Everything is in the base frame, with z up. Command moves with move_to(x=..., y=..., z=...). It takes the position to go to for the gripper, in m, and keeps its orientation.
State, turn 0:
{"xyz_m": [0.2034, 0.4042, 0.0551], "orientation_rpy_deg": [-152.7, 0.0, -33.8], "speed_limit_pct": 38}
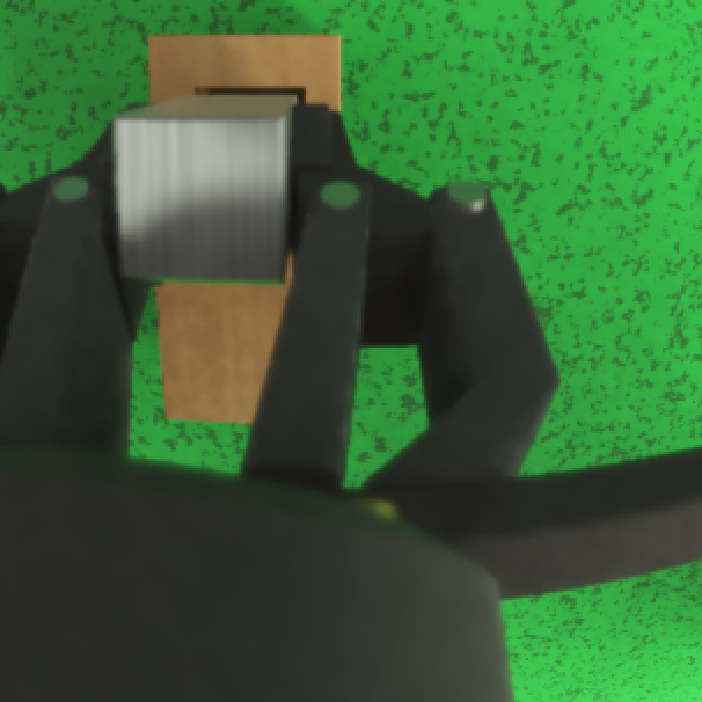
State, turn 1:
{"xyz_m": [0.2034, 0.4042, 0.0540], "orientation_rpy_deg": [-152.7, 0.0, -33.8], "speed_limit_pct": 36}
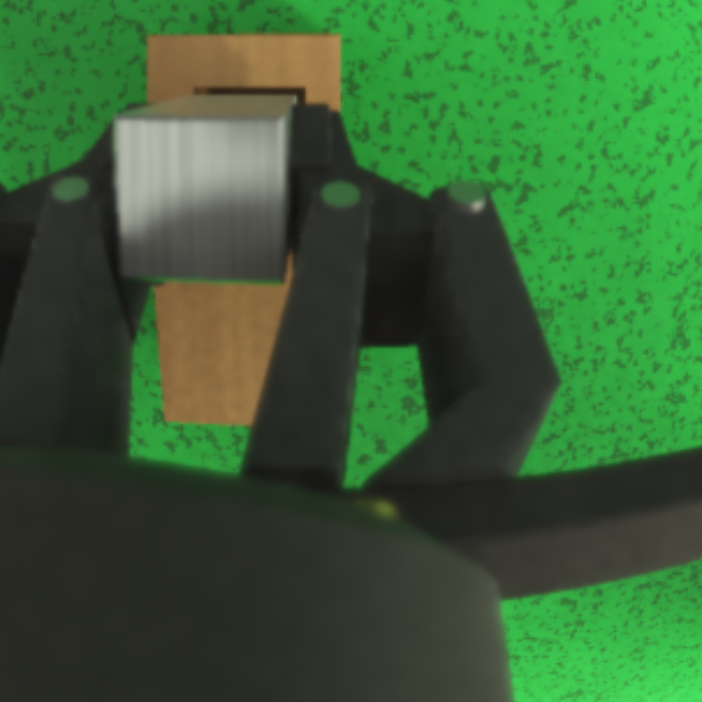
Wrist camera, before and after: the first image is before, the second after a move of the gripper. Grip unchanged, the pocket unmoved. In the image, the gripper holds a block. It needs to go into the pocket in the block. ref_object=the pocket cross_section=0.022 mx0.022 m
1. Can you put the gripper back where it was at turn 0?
move_to(x=0.2034, y=0.4042, z=0.0551)
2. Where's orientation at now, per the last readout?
[-152.7, 0.0, -33.8]
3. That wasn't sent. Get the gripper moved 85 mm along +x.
move_to(x=0.2884, y=0.4042, z=0.0540)
